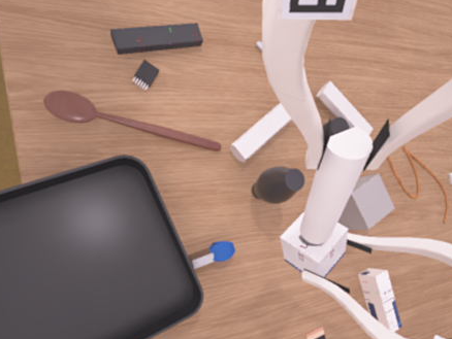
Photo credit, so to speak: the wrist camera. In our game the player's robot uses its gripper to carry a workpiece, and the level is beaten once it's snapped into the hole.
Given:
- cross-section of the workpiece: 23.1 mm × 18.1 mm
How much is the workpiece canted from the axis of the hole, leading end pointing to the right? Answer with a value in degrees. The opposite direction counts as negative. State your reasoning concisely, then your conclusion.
Leading end at [315, 229]
50 mm back along its center line: [332, 185]
If it were straight, that would be at [314, 182]
The difference has a component of 17.7 px to the right
At about 1.76 px/mm, that's 17.7 / 1.76 = 10.1 mm
Its tail end leans asin(10.1 / 50) = 12° that way, so its leading end points to the left
So: -12
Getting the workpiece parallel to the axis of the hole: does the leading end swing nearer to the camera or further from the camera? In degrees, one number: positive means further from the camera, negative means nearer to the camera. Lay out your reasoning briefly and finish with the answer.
Leading end at [315, 229]
50 mm back along its center line: [332, 185]
If it were straight, that would be at [314, 182]
The difference has a component of 2.8 px nearer to the camera
At about 1.32 px/mm, that's 2.8 / 1.32 = 2.1 mm
Its tail end leans asin(2.1 / 50) = 2° that way, so its leading end points further from the camera
So: -2
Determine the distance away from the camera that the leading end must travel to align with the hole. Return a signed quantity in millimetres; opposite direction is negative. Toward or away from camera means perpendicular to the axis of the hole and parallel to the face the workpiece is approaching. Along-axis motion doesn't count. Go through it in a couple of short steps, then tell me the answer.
Leading end at [315, 229], hole at [313, 232]
Gap along the axis ≈ 9.6 mm
Pushed straight in, it lands at [315, 236]
Its miss has a component of 4.3 px nearer to the camera
Scale that way ≈ 1.14 px/mm
Offset = 4.3 / 1.14 = 3.8 mm
So: 3.8
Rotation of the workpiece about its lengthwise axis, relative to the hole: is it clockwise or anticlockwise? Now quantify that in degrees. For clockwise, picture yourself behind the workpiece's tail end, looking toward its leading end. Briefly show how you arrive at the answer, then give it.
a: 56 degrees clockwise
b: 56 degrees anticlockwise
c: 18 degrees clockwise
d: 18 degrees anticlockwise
Across its leading end, its midline runs from [308, 220] to [322, 239]
Matched to the hole, that would run from [305, 222] to [325, 237]
So it's rolled about 18° clockwise
So: c
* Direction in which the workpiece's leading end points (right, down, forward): [-0.07, 0.49, 0.87]
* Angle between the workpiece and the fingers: 19 degrees
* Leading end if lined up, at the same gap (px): [313, 225]
